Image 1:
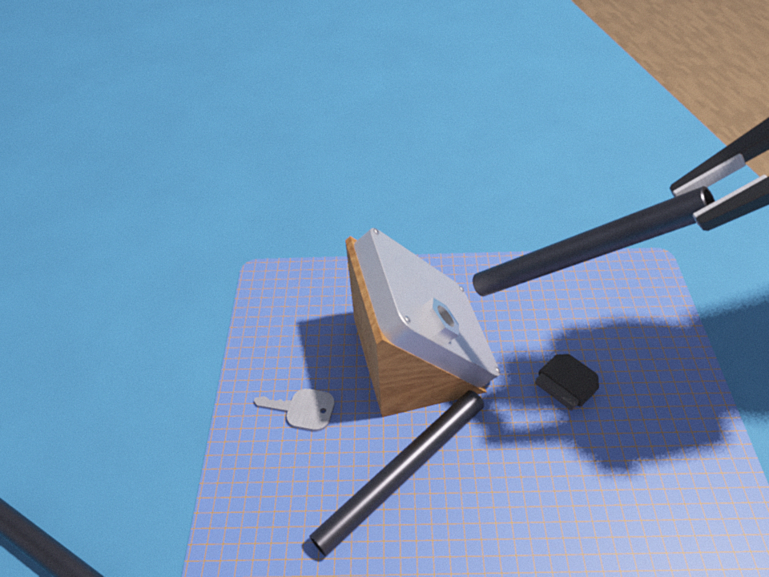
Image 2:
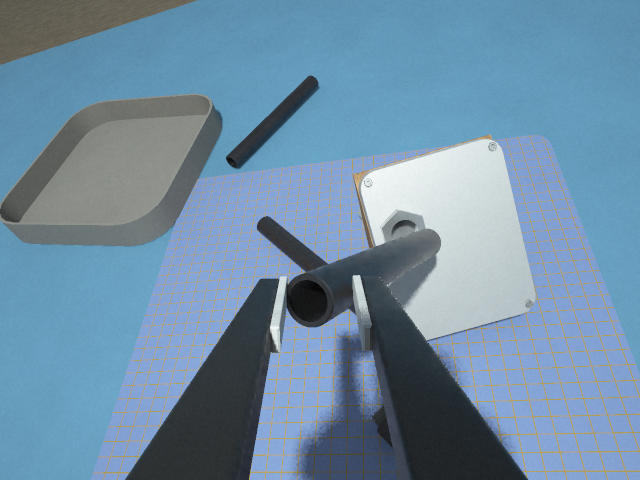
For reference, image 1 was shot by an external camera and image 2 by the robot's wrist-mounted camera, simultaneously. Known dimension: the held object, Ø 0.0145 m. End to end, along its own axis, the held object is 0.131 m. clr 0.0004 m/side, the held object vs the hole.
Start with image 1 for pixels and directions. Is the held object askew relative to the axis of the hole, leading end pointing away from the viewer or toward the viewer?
Away
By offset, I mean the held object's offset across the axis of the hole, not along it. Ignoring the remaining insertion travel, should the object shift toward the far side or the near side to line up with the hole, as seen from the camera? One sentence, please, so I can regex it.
It should shift toward the near side.
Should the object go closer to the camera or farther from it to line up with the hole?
Closer
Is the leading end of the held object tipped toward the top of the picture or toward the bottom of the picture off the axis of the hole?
Up
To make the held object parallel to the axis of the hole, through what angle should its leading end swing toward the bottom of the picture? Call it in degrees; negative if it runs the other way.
13.3
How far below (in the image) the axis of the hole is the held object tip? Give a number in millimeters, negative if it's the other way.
-2.8
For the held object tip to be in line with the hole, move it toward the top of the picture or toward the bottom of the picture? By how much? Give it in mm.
2.8 mm down
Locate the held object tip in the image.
(480, 284)
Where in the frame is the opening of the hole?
(445, 316)
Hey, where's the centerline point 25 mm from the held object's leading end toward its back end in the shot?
(515, 272)
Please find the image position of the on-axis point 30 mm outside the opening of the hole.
(486, 286)
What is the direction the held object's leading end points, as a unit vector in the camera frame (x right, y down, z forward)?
[-0.66, 0.27, 0.70]
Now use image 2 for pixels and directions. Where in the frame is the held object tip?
(426, 242)
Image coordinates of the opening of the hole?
(405, 233)
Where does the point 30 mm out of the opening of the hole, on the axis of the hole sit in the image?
(415, 242)
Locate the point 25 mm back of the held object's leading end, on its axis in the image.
(413, 249)
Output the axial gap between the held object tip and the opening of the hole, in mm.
26.6
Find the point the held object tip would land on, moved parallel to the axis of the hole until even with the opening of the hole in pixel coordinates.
(416, 235)
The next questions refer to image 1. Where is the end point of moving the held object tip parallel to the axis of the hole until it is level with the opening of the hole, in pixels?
(445, 310)
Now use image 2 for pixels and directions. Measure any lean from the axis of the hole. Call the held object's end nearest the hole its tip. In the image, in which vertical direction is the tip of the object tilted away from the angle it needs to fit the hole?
Down
